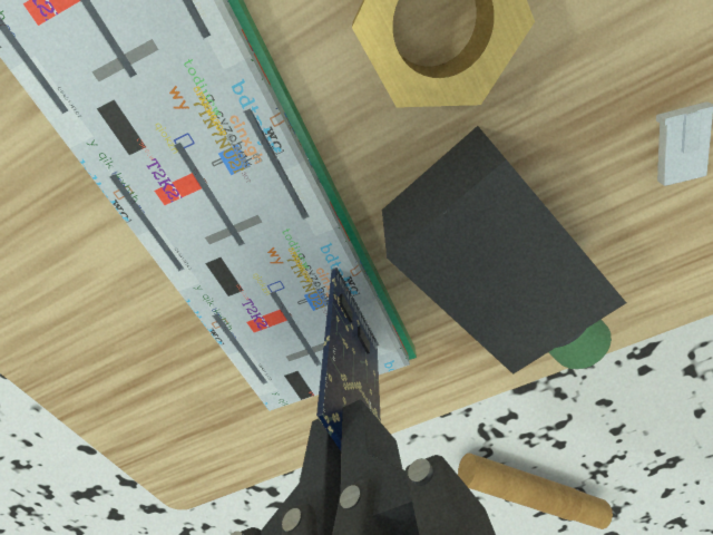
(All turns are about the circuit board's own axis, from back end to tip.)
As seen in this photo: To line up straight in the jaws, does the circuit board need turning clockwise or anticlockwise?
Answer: Anticlockwise

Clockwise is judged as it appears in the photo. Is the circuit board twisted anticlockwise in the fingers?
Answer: No
